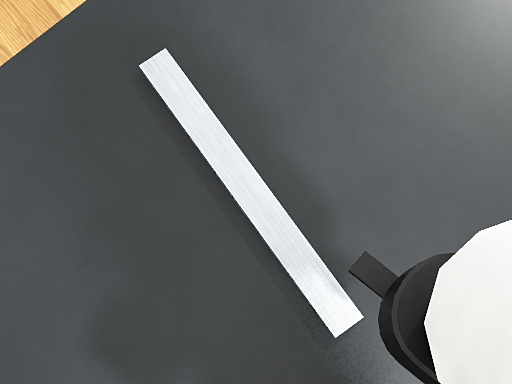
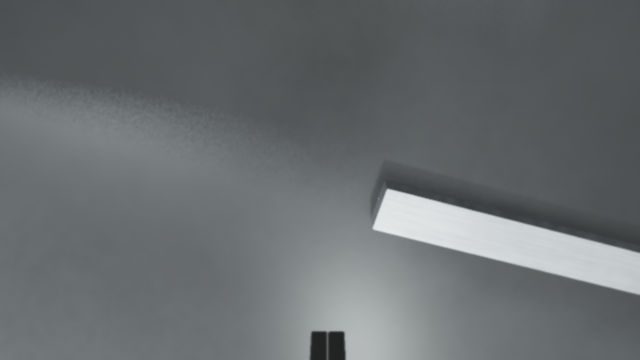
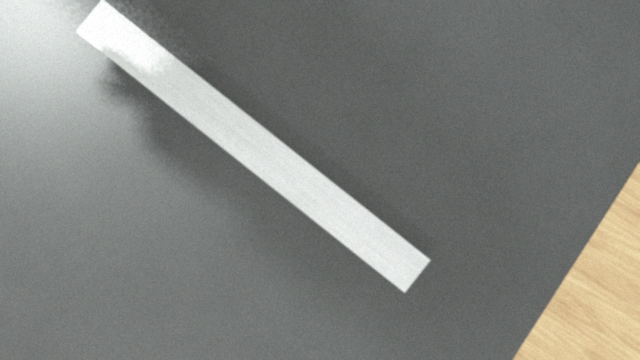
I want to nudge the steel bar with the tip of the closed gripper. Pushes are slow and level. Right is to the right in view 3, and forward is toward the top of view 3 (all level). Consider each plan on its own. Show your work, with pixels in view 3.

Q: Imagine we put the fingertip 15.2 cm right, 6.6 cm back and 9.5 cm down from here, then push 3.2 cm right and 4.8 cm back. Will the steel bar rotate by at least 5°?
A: Center of mass: (253, 146)
Path: (285, 114) to (336, 191)
Looking along the push, its line passes 2.8 cm left of the center of mass.
The fingertip meets that side 72° from head-on, so it slides along it, and the force ends up near the center of mass.
Answer: No

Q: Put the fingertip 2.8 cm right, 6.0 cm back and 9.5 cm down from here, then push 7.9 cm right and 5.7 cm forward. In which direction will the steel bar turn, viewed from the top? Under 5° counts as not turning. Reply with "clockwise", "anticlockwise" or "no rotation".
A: Center of mass: (253, 146)
Path: (89, 105) to (214, 14)
Looking along the push, its line passes 8.2 cm left of the center of mass.
Pushing on the left turns it clockwise.
Answer: clockwise

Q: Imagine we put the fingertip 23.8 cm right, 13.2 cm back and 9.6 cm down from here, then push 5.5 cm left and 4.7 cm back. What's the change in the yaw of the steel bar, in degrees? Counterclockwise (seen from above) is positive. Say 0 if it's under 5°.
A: Center of mass: (253, 146)
Path: (421, 219) to (333, 295)
Looking along the push, its line passes 10.4 cm left of the center of mass.
Pushing on the left turns it clockwise.
Answer: -21

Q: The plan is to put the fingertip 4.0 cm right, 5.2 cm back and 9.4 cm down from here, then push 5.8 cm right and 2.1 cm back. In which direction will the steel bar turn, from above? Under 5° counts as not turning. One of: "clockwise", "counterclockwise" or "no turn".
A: Center of mass: (253, 146)
Path: (108, 93) to (201, 127)
The line of the push goes through the center of mass.
That leaves almost no lever to turn it.
Answer: no turn

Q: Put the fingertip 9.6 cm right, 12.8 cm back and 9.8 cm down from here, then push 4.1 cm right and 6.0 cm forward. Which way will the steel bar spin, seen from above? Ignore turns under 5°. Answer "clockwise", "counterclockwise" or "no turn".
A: Center of mass: (253, 146)
Path: (197, 213) to (263, 117)
Looking along the push, its line passes 0.5 cm left of the center of mass.
Pushing on the left turns it clockwise.
Answer: clockwise

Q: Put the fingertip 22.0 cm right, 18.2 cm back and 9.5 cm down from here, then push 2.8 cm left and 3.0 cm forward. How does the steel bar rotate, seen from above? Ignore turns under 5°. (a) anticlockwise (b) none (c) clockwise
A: Center of mass: (253, 146)
Path: (394, 300) to (349, 251)
Looking along the push, its line passes 0.1 cm left of the center of mass.
That leaves almost no lever to turn it.
Answer: b
